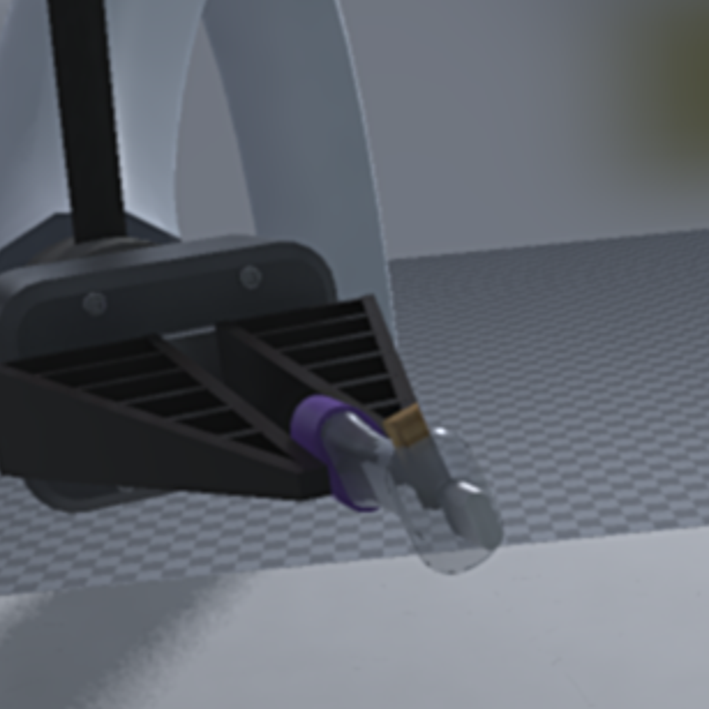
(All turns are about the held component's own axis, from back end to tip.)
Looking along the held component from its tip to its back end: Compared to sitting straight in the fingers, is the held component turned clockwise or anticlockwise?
Anticlockwise

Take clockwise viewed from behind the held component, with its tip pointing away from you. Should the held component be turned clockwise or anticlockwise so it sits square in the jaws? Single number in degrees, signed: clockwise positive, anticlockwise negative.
-17

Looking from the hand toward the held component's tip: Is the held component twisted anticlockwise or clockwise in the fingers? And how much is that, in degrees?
17° clockwise

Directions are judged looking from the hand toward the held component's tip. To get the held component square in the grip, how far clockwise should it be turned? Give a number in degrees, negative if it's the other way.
-17
